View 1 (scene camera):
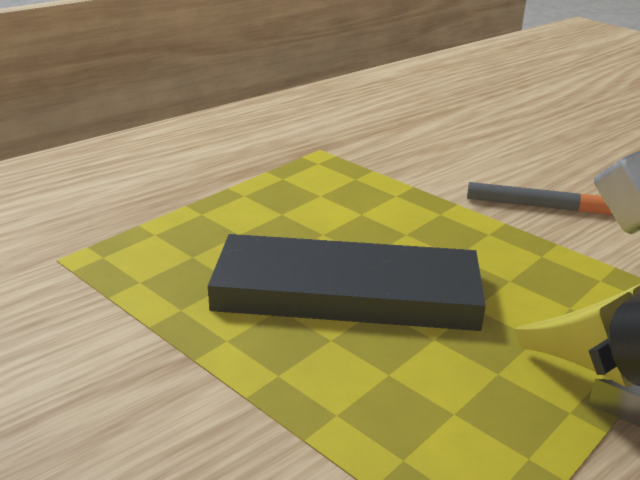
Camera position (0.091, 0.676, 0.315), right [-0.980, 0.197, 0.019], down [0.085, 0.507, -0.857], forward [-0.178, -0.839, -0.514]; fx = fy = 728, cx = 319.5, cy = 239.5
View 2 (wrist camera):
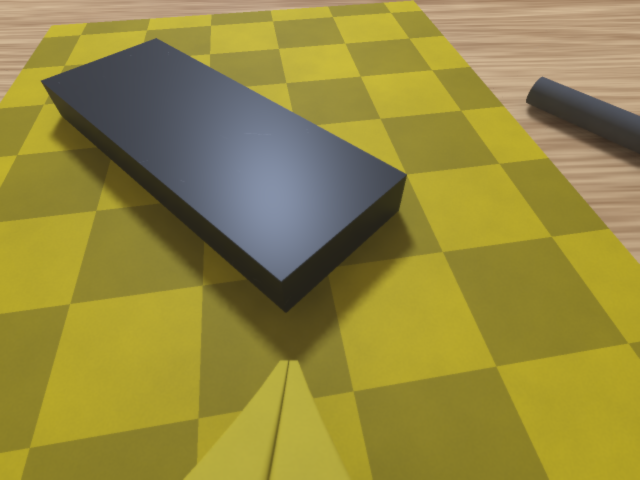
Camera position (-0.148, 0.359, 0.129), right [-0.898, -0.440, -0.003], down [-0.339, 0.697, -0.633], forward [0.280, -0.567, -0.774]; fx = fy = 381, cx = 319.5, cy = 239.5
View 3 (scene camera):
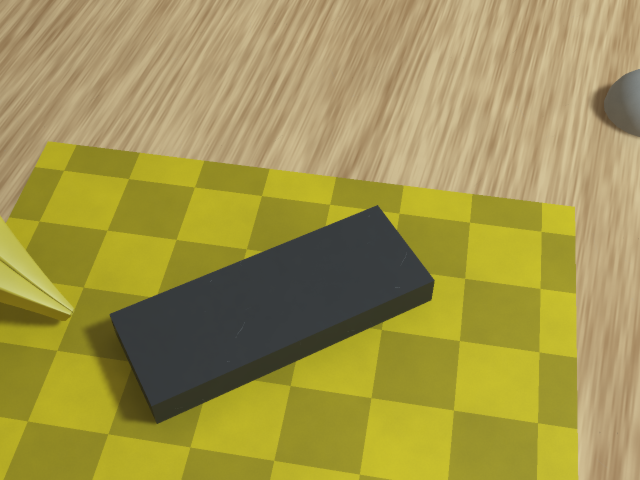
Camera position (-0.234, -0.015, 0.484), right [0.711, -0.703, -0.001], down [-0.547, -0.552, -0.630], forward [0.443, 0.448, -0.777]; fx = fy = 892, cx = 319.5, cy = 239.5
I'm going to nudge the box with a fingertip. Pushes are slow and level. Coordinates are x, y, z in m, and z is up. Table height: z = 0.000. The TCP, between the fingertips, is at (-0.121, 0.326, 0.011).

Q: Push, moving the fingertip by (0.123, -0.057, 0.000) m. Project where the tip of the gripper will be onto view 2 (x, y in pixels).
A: (123, 159)

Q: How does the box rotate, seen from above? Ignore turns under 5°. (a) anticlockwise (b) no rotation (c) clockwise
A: b
